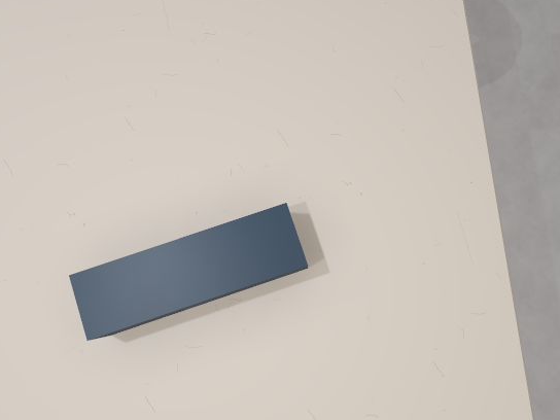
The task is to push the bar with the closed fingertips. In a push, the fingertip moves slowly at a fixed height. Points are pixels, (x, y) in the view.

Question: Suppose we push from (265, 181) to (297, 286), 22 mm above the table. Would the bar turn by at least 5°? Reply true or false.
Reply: true

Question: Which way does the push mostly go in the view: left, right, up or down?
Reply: down
